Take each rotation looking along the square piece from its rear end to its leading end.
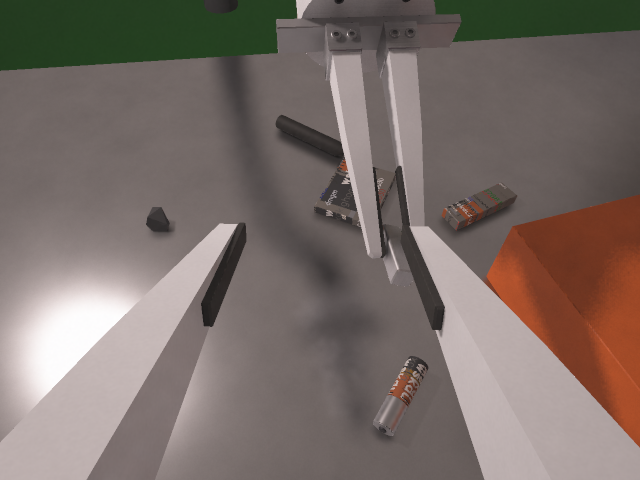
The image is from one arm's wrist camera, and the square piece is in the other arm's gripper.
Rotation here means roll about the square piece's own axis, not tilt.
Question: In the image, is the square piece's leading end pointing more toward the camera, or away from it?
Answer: Toward
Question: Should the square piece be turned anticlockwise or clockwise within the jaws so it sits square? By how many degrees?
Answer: 17° clockwise
